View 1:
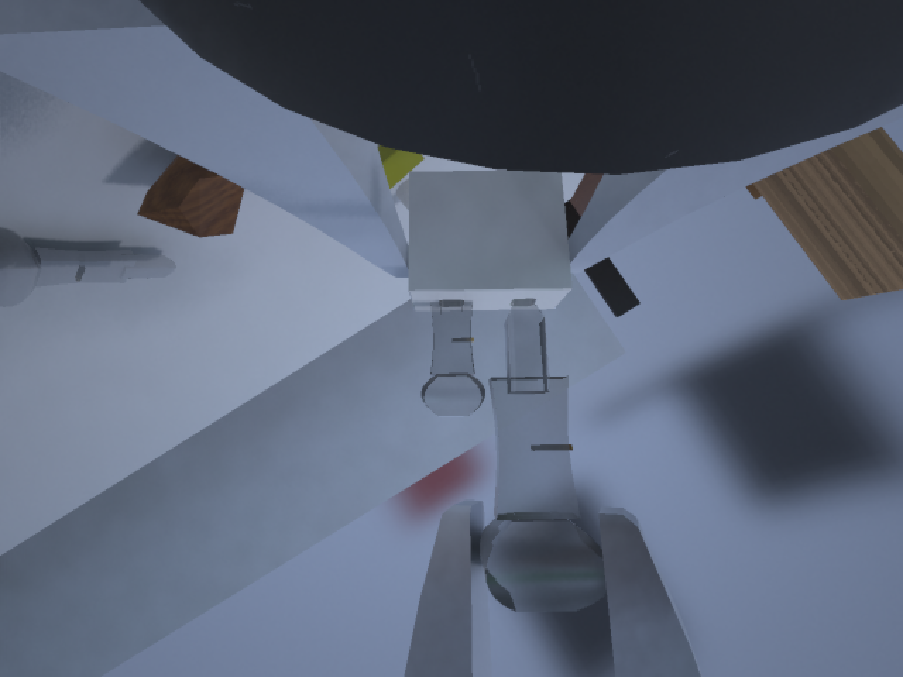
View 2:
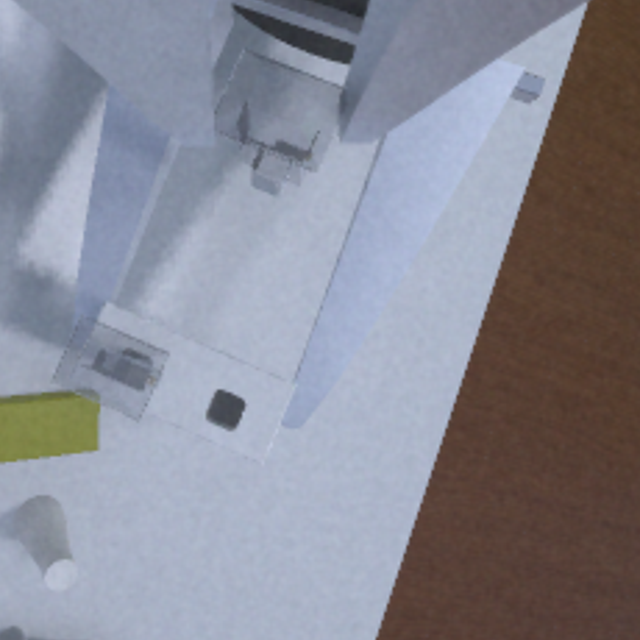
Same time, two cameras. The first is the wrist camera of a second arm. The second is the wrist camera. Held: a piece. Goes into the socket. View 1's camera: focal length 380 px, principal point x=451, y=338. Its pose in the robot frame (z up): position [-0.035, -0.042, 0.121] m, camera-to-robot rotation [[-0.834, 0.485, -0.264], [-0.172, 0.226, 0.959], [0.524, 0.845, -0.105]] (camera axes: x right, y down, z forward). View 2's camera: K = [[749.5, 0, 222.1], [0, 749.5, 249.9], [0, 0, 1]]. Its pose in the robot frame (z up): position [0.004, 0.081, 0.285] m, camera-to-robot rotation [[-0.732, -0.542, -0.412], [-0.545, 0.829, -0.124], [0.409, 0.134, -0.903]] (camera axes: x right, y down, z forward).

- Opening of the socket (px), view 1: x=522, y=302
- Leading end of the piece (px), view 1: x=522, y=303
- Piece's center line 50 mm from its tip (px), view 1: x=537, y=545
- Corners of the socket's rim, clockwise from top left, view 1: x=512, y=298, x=537, y=298, x=532, y=306, x=508, y=306
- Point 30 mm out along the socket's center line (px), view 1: x=527, y=380
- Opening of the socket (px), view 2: x=225, y=409
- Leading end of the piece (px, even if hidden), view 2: x=270, y=181
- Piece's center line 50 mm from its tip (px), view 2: x=279, y=114
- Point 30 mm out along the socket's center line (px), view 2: x=222, y=415
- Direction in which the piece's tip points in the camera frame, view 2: [0.03, 0.17, 0.99]
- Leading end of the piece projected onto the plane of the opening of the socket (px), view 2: x=268, y=199
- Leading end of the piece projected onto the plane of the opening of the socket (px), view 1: x=517, y=225

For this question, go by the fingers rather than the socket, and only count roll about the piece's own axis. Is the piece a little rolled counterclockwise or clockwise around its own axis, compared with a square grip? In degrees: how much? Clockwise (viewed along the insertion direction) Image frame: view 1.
Clockwise, 24°

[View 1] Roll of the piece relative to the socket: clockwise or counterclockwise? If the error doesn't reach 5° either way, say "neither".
neither

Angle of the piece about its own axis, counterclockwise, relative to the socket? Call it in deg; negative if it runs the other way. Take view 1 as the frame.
0

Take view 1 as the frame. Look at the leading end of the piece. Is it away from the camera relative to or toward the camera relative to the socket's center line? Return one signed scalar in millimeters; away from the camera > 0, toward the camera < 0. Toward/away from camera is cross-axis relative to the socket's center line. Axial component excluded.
-60

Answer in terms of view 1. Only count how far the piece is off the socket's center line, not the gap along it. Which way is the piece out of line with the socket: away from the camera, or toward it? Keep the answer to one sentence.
It is out of line toward the camera.
